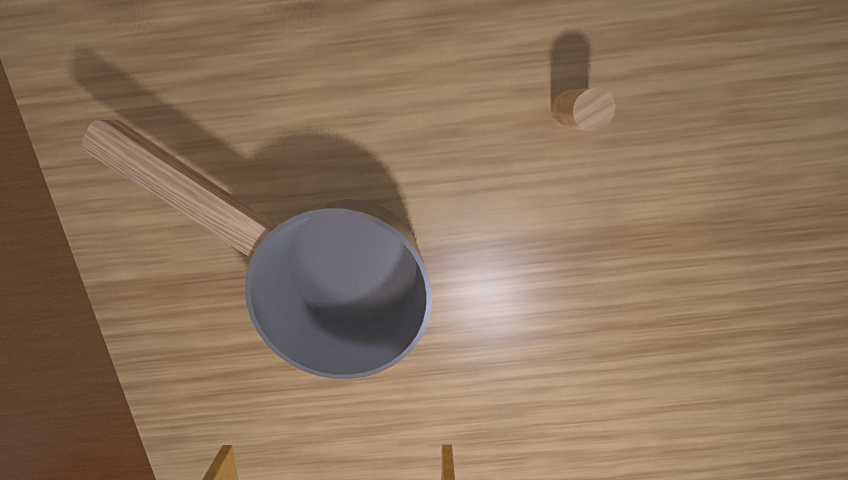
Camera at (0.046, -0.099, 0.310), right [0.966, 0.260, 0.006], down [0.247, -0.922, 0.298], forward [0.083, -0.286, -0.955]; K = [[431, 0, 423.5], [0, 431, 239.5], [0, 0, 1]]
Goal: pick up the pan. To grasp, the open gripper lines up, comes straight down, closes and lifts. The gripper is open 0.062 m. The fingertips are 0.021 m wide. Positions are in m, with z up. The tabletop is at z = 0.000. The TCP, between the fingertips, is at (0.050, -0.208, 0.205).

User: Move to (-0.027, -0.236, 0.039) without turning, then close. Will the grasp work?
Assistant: Yes

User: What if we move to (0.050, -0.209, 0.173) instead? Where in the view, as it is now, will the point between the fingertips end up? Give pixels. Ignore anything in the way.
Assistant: (354, 403)
